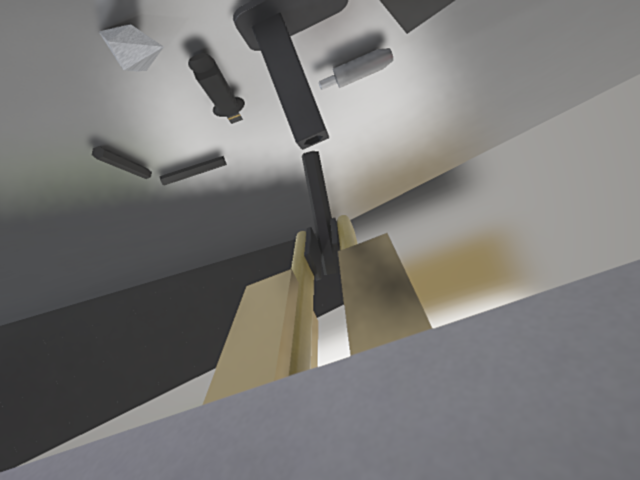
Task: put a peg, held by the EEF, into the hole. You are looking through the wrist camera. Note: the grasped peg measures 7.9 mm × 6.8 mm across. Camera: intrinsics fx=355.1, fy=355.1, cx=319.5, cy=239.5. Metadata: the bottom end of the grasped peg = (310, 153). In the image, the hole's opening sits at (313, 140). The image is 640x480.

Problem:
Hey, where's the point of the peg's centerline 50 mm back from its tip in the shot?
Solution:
(332, 270)
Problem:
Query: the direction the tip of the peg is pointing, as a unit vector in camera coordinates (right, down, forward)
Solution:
[-0.19, -0.98, 0.05]
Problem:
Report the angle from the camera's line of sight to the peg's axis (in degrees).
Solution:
73.4°
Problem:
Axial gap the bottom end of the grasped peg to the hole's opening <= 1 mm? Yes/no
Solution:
no
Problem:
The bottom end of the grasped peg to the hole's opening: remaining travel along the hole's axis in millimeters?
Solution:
5.9 mm
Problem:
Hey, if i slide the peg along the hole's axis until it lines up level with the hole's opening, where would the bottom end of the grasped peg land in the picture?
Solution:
(305, 140)
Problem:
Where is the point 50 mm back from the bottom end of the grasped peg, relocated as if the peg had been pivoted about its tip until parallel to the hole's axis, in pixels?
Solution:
(352, 264)
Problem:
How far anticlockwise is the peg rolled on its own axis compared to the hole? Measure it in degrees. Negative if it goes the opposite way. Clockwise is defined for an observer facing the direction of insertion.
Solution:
4.7
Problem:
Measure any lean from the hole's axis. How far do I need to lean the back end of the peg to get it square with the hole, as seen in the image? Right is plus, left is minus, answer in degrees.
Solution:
9.9°
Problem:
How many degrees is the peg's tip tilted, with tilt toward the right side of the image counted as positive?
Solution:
9.9°
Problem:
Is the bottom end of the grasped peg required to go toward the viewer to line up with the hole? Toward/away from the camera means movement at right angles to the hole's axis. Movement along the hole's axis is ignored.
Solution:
no
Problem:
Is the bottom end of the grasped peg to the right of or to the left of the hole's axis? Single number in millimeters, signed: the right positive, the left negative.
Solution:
-3.3
